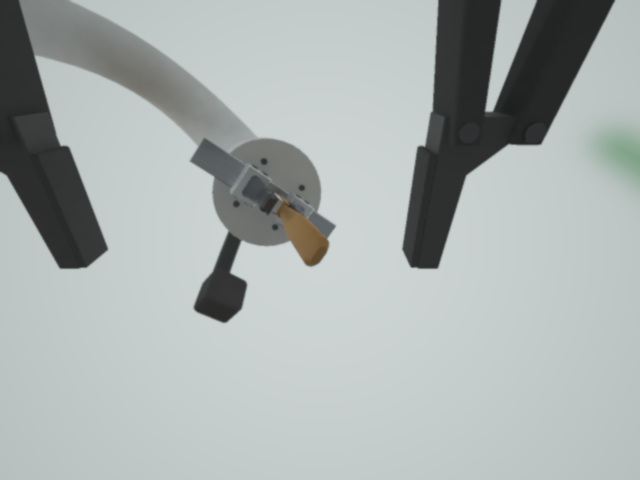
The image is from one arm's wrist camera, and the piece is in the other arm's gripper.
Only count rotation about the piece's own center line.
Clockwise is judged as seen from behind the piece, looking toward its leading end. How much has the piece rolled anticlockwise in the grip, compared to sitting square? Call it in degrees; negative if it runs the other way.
0
